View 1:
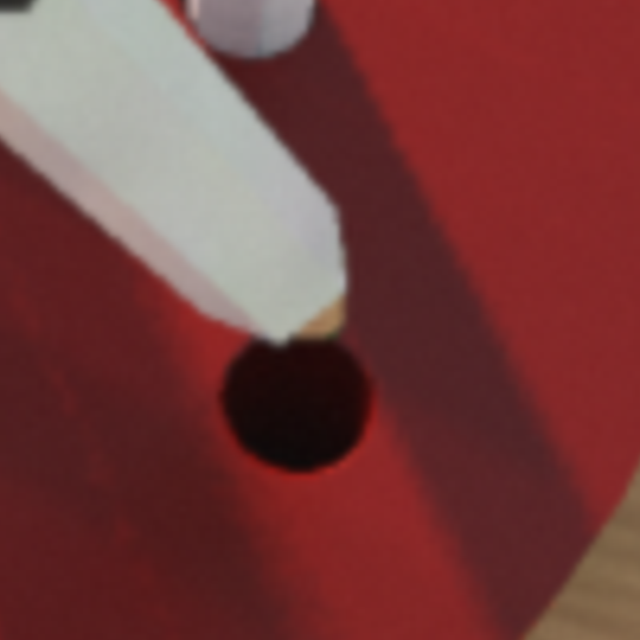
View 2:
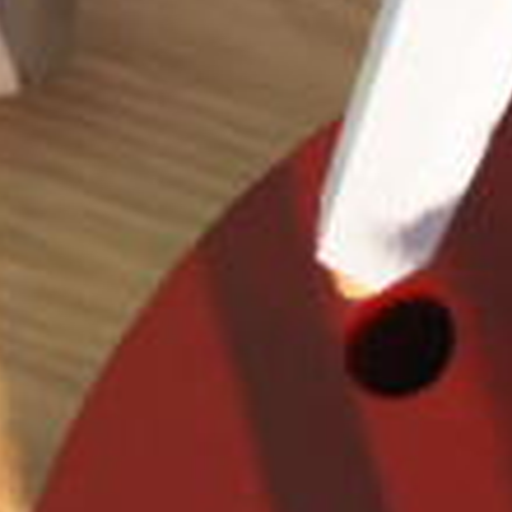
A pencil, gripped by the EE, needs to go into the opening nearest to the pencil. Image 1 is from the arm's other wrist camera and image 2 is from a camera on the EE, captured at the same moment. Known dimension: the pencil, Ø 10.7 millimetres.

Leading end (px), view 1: [335, 327]
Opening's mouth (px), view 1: [297, 399]
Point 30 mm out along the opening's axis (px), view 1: [336, 264]
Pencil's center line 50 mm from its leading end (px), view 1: [123, 114]
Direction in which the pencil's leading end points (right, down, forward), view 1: [0.33, 0.36, 0.87]
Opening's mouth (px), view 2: [397, 339]
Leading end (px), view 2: [349, 296]
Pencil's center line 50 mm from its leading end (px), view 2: [433, 81]
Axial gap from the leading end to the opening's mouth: 17.3 mm
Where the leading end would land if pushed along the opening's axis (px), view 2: [386, 338]
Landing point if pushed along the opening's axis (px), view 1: [313, 400]
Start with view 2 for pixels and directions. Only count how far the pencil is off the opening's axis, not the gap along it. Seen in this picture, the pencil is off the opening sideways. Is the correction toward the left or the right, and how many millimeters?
Toward the right, 1.1 mm
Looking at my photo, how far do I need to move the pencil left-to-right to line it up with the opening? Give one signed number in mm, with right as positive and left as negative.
+1.1 mm
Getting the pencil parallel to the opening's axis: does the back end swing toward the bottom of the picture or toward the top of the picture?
Down
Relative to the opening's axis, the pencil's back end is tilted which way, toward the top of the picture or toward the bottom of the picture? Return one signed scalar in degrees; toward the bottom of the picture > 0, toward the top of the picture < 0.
-4
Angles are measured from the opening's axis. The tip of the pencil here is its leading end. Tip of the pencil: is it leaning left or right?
Left.
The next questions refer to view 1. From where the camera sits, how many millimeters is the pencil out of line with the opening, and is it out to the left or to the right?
1.1 mm, to the right
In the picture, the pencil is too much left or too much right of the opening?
Too much right
